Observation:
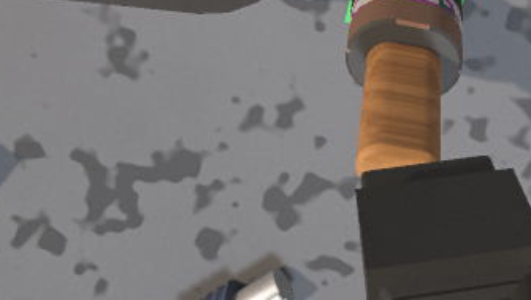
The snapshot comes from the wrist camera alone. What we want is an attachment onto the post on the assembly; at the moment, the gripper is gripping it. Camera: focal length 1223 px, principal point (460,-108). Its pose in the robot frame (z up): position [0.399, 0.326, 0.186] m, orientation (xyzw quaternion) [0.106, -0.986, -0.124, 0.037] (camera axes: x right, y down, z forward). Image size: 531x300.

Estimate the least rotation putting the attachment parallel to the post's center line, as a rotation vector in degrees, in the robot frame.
[-14, 4, -1]
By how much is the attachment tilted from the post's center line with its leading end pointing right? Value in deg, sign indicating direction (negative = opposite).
-7
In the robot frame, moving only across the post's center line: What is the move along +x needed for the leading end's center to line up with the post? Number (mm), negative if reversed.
+4.1
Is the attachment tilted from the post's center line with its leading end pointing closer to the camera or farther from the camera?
farther
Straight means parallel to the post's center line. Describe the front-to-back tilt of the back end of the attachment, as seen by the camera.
Leaning toward the camera
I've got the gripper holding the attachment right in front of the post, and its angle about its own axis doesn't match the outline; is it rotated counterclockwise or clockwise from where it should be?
It's rotated 17° counterclockwise from where it should be.
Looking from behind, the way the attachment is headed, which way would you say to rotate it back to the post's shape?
Clockwise.
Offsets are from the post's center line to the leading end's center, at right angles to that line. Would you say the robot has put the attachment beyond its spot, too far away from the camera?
No
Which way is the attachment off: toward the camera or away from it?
Toward the camera, 3.5 mm.
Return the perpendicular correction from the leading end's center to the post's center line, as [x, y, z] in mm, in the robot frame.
[4.1, 4.2, -0.6]
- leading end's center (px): (429,206)
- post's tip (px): (398,172)
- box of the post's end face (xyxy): [361, 152, 434, 191]
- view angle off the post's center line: 36 degrees
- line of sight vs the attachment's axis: 25 degrees
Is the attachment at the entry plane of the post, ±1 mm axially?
no
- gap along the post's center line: 12.8 mm
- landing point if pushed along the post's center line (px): (430,154)
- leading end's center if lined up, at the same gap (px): (395,225)
